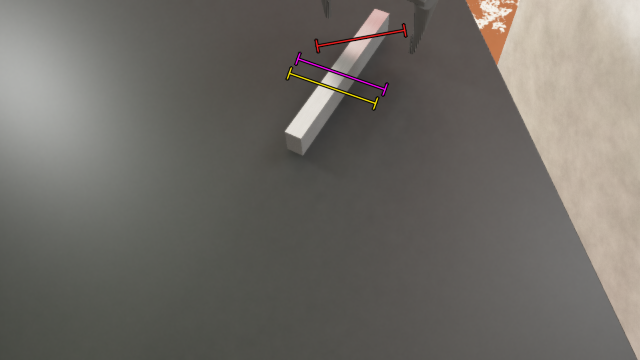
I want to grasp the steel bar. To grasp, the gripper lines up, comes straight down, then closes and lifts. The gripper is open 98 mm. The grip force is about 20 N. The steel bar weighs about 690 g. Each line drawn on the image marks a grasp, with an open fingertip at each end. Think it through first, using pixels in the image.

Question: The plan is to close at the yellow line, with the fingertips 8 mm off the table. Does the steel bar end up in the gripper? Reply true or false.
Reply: Open fingertips: (289, 73) and (375, 103)
Way in: clear.
The fingers overlap it by 20 mm from their tips.
Width at the pads: 17 mm
Once gripped, the pads press on it about 5° from head-on.
Weight: about 690 g
Center of mass: (341, 77), 11 mm horizontally from the middle of where it's gripped
The pads can hold that.
Answer: true
